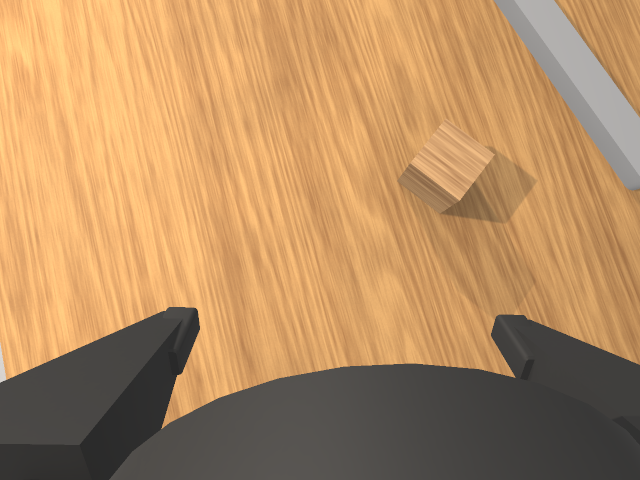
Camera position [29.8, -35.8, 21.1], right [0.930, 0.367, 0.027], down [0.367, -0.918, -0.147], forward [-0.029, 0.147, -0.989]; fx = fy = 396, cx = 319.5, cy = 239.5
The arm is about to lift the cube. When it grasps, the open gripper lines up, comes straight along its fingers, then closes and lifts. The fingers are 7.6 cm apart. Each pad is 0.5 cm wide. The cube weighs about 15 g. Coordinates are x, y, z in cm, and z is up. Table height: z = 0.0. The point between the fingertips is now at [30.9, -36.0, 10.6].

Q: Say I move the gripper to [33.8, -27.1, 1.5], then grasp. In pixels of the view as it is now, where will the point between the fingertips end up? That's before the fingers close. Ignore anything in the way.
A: [444, 169]

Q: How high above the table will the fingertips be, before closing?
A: 1.5 cm

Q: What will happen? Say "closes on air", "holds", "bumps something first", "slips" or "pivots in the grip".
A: holds

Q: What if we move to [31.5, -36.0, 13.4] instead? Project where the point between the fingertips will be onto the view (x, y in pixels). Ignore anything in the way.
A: [388, 341]

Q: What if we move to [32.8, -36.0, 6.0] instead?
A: [383, 334]

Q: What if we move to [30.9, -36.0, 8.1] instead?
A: [339, 317]

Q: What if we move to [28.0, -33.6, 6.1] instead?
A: [288, 226]

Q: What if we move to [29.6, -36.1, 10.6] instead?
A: [297, 306]

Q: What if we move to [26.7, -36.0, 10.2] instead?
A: [202, 263]

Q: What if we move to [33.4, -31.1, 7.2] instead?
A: [451, 213]

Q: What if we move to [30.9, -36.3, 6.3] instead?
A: [333, 322]
